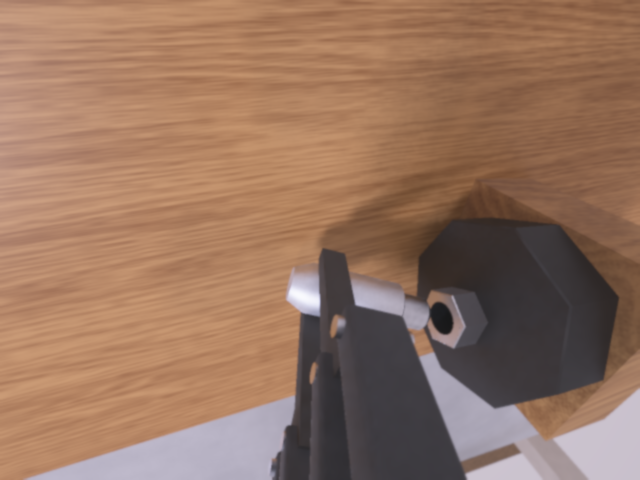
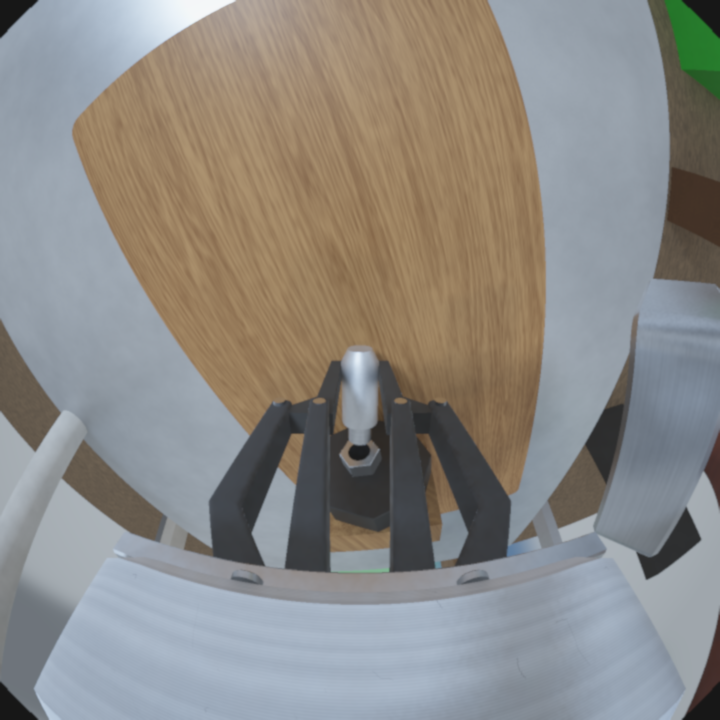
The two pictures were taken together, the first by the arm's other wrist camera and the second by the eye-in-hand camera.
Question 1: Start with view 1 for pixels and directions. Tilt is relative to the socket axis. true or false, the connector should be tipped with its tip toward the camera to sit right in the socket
false

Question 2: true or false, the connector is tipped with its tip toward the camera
true

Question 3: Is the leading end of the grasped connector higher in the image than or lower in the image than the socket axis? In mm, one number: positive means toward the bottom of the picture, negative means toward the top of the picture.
-2.5

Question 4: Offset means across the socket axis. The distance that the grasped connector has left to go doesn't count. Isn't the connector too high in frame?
Yes
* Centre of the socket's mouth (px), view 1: [441, 318]
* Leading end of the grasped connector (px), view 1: [424, 314]
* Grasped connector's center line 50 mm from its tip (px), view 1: [305, 286]
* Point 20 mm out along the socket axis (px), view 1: [399, 325]
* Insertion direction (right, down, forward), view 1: [0.95, -0.08, 0.31]
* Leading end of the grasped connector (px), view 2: [359, 441]
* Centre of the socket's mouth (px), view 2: [359, 451]
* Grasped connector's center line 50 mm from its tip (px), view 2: [359, 359]
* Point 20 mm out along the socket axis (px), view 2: [352, 431]
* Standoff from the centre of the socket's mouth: 8.0 mm
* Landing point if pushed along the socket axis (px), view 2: [362, 448]
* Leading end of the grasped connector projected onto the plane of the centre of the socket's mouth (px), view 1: [440, 312]

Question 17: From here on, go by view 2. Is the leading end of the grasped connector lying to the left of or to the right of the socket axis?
Right

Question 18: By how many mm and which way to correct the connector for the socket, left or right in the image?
2.3 mm left
